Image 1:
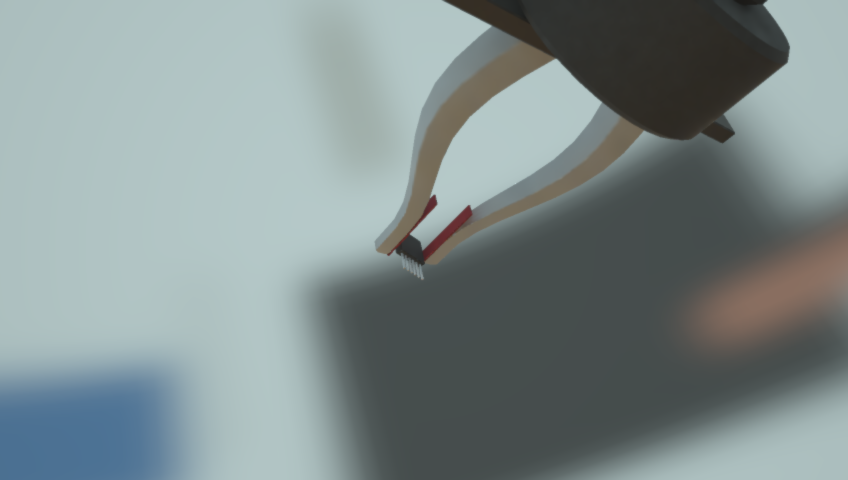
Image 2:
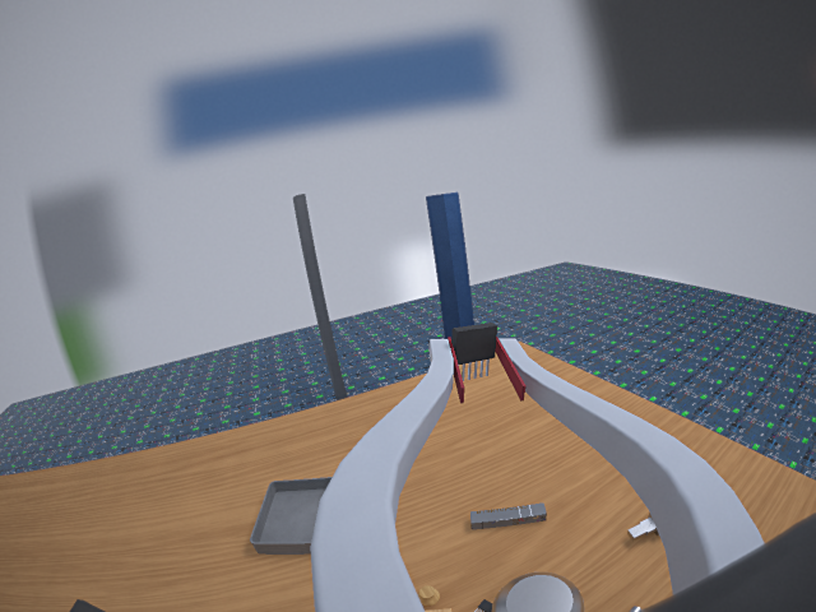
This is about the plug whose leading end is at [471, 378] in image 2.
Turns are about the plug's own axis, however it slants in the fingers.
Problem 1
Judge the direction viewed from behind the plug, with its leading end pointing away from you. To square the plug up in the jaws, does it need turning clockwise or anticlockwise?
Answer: Clockwise
